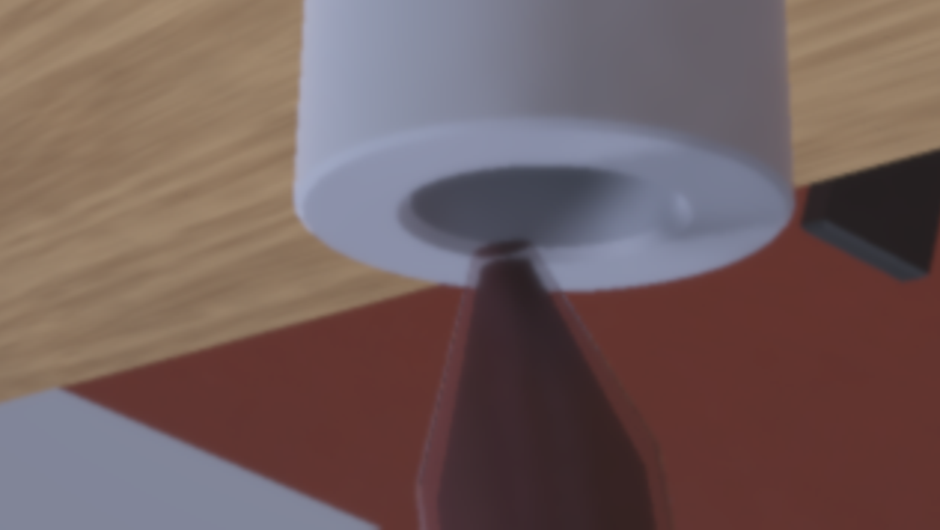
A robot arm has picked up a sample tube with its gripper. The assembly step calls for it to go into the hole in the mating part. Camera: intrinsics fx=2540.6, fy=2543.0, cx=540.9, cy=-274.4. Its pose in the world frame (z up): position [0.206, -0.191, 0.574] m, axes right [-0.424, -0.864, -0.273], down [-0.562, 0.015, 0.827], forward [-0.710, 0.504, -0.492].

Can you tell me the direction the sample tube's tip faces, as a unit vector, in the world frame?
[0.28, 0.34, -0.90]
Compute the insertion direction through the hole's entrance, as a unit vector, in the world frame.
[0.13, 0.23, -0.96]
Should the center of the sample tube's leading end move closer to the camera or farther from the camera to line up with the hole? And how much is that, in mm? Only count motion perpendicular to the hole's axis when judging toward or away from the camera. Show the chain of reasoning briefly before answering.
Tip at (502, 248), hole at (544, 216)
Gap along the axis ≈ 1.2 mm
Pushed straight in, it lands at (503, 224)
Its miss has a component of 8.0 px farther from the camera
Scale that way ≈ 6.67 px/mm
Offset = 8.0 / 6.67 = 1.2 mm
Final answer: closer, 1.2 mm
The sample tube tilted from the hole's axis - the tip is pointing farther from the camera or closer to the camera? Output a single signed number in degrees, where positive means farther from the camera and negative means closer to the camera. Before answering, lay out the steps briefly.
If it were straight, the sample tube would be seen about 72° from end-on
It's seen about 77° from end-on
Its tail end leans 77 - 72 = 5° farther from the camera, so its tip points closer to the camera
Final answer: -5
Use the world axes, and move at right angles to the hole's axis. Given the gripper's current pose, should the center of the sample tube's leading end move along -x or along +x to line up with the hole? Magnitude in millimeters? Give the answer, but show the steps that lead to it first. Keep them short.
Move right ≈ 2.1 mm, along [-0.43, -0.86, -0.27]
Move farther from the camera ≈ -1.2 mm, along [-0.89, 0.45, -0.01]
x: 2.1 × -0.43 + -1.2 × -0.89 = 0.2 mm
Final answer: +x, 0.2 mm
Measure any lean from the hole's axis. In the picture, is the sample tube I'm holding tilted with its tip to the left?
Yes
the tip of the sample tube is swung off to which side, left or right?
left
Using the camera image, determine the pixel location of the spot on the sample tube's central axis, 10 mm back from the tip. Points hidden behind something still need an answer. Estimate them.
(535, 452)
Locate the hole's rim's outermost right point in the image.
(679, 217)
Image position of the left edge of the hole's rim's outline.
(409, 215)
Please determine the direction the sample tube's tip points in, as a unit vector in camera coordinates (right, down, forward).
[-0.17, -0.89, 0.42]
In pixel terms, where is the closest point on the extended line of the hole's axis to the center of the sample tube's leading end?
(544, 241)
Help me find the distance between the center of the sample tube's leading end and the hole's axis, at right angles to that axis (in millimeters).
2.4 mm
